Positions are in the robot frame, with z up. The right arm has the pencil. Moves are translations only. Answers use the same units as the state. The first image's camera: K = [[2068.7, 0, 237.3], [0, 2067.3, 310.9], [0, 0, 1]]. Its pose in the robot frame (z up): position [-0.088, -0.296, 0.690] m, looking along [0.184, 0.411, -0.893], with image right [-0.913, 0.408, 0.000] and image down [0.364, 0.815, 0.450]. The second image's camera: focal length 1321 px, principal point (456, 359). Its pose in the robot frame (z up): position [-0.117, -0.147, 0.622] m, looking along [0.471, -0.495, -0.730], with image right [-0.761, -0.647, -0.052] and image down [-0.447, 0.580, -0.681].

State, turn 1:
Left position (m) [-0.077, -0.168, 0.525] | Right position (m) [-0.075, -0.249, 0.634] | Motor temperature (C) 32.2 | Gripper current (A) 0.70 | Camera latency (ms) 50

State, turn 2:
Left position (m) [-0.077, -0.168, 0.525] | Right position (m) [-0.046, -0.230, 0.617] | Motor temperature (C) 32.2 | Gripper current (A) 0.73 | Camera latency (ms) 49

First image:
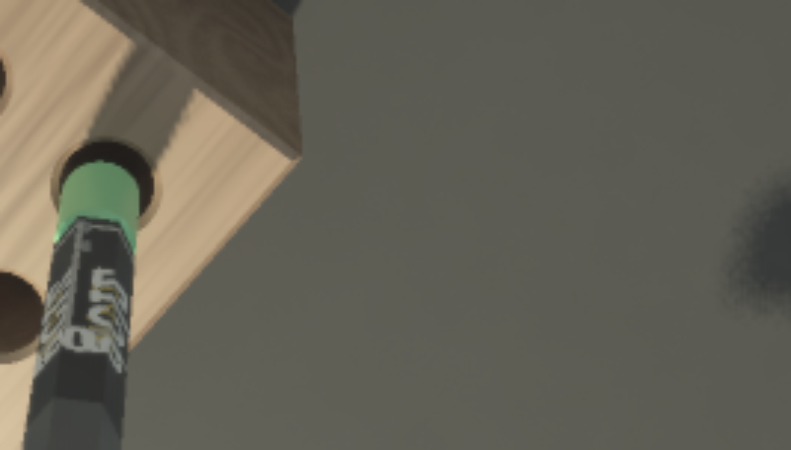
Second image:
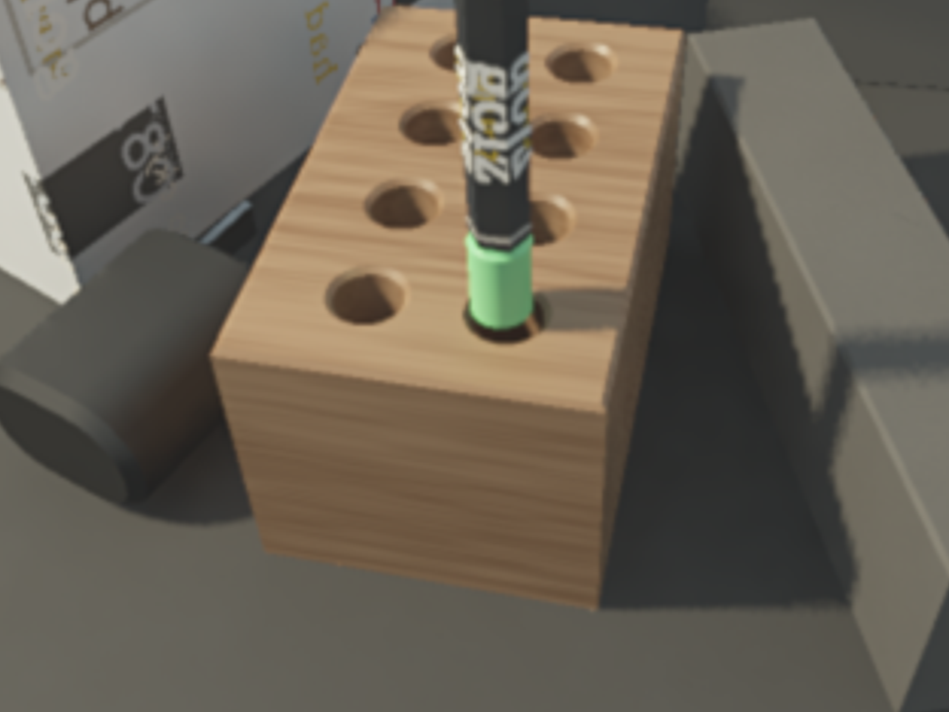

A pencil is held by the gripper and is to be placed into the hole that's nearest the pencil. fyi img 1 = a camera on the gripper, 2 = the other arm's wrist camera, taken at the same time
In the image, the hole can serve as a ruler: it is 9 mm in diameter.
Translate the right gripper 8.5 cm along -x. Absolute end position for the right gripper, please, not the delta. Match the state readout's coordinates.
[-0.131, -0.230, 0.617]
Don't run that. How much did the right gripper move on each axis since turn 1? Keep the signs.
[0.029, 0.019, -0.017]
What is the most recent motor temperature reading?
32.2 C
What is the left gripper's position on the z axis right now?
0.525 m
